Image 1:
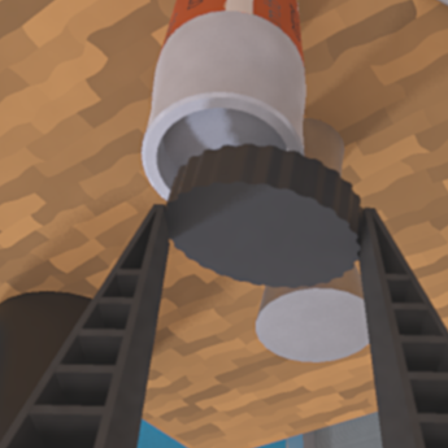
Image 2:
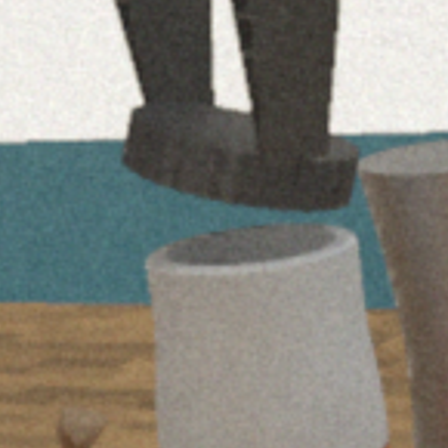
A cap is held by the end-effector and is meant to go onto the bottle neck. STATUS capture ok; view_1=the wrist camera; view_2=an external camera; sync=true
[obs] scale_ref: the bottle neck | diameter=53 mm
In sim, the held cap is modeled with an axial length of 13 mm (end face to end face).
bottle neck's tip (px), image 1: x=223, y=164
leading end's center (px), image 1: x=266, y=206
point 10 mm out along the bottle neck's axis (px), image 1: x=221, y=184
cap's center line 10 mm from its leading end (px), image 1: x=261, y=233
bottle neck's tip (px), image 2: x=251, y=245
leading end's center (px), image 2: x=236, y=179
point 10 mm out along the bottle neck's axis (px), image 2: x=246, y=207
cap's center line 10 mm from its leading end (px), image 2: x=243, y=142
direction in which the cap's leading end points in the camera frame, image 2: [-0.18, 0.96, 0.21]
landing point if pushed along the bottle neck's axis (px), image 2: x=242, y=235
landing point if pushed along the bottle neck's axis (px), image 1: x=266, y=176
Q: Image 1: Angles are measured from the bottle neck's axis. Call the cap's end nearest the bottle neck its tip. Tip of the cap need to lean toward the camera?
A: No
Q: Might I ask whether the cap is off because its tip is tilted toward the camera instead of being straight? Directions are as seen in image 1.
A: Yes
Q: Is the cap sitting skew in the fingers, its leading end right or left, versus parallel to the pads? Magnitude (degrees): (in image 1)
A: right, 9 degrees
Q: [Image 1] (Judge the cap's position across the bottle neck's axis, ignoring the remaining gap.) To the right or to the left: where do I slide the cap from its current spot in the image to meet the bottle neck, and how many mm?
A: To the left, 14.4 mm
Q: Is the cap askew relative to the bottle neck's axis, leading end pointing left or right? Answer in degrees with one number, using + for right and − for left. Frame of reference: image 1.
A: 9
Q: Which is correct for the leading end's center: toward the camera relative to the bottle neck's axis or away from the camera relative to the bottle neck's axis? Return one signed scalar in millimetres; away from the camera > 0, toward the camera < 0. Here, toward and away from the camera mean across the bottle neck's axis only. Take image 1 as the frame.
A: 4.2
